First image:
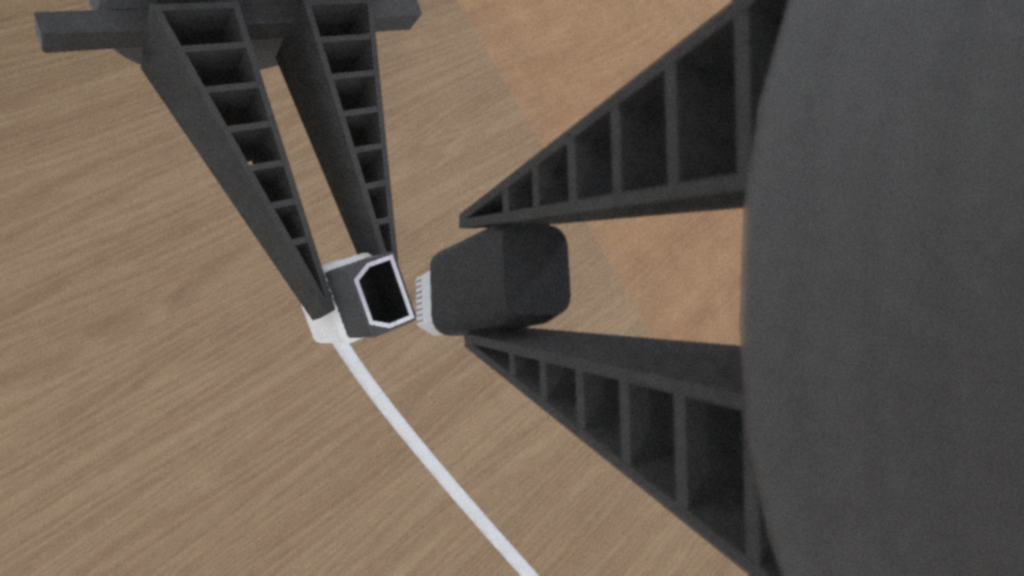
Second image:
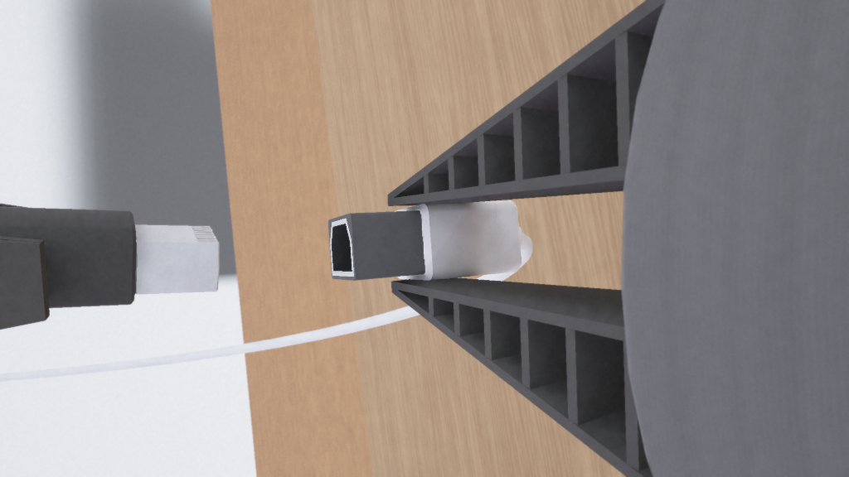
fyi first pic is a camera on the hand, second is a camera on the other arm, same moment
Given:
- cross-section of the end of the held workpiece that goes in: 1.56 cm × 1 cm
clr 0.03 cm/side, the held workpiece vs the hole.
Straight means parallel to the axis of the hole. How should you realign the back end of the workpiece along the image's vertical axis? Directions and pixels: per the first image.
Tilt it down
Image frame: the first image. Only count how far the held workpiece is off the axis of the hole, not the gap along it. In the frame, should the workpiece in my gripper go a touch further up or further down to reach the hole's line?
up
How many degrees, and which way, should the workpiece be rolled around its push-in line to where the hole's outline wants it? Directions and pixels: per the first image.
21.5° counterclockwise.
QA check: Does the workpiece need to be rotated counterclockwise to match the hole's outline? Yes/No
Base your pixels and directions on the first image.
Yes
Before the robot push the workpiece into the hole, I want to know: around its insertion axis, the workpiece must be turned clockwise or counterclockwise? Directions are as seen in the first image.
Counterclockwise
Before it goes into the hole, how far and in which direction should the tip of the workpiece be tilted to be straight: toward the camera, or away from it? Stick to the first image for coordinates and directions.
5.1° toward the camera
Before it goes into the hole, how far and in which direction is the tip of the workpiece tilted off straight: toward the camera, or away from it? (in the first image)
5.1° away from the camera
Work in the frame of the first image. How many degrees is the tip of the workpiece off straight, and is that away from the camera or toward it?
5.1°, away from the camera
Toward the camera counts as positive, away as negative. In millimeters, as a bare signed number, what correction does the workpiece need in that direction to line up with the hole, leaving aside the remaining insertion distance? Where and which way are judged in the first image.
0.7
